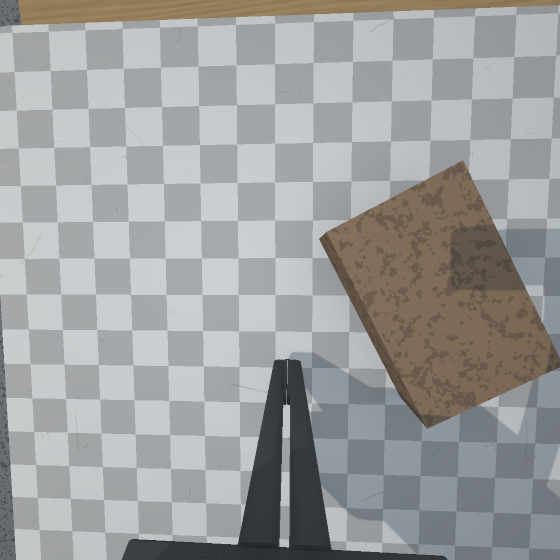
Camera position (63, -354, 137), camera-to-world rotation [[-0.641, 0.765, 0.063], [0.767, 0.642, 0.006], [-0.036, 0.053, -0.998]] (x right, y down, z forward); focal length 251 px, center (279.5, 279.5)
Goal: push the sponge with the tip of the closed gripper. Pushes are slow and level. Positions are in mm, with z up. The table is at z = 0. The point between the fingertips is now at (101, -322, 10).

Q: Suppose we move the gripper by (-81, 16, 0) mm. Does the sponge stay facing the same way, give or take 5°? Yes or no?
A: No

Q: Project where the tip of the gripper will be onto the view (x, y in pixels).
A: (417, 262)

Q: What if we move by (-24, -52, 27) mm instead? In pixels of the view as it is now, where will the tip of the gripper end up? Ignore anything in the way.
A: (226, 262)

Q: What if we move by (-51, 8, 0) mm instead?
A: (364, 296)
